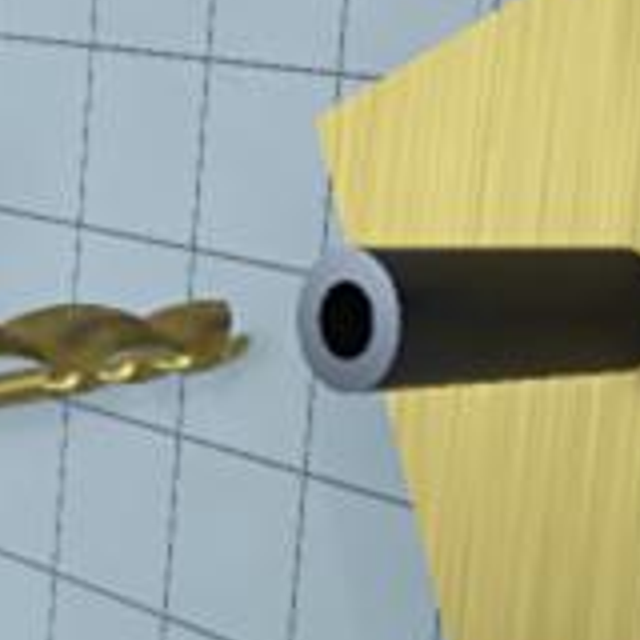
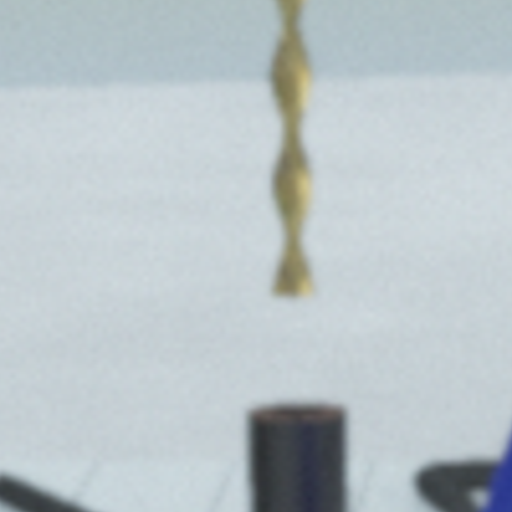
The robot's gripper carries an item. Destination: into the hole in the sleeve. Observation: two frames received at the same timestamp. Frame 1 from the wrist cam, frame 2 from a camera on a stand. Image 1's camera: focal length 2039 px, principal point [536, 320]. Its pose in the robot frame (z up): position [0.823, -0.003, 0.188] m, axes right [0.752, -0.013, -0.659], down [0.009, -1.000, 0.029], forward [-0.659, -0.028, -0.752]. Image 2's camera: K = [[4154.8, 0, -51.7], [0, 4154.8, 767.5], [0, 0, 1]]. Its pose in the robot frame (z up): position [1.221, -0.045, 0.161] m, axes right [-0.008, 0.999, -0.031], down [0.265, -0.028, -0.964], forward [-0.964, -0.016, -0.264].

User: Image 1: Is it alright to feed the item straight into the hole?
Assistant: Yes. It's lined up and straight, so slide it straight in.
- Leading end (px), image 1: [220, 331]
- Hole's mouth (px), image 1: [346, 320]
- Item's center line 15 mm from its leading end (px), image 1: [72, 338]
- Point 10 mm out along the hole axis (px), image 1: [261, 323]
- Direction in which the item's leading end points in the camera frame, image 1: [0.66, -0.03, 0.75]
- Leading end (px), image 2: [293, 296]
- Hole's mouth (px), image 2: [297, 410]
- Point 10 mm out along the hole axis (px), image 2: [296, 334]
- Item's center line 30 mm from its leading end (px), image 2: [290, 60]
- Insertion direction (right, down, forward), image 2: [0.03, 0.96, 0.26]
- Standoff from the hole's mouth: 15 mm
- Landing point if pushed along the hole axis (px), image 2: [294, 411]
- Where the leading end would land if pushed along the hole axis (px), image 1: [351, 325]

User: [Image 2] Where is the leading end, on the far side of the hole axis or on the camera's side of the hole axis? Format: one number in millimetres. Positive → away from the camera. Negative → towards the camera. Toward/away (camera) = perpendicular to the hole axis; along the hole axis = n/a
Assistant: -1
